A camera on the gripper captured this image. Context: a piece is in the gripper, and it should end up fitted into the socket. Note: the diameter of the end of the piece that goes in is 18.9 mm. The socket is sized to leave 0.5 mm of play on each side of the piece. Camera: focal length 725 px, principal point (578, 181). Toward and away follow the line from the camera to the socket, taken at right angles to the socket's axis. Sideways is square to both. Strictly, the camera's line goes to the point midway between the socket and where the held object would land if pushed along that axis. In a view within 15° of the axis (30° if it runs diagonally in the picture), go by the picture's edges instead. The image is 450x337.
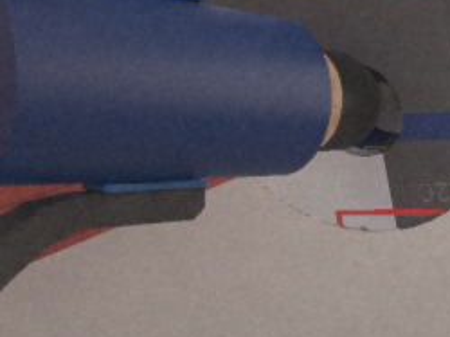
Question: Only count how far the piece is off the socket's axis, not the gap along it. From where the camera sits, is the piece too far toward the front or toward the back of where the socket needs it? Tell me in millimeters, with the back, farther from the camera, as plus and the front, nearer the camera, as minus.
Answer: -2.5 mm

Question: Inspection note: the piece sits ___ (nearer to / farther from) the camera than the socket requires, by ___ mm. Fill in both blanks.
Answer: Nearer to, 2.5 mm

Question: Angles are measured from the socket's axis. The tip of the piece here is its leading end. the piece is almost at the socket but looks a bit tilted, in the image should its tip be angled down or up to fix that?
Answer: its tip should be angled up.

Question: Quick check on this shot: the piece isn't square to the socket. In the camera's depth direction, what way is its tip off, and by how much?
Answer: Toward the camera, 11°

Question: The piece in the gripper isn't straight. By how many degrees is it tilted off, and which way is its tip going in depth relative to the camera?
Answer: 11°, tip toward the camera

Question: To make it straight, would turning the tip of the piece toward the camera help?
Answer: No

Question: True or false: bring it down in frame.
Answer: True

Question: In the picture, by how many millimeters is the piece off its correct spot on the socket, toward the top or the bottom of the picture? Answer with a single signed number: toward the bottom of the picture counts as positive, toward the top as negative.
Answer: -1.9 mm

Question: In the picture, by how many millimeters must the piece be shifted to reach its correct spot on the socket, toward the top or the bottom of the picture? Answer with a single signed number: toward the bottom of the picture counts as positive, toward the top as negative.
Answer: +1.9 mm
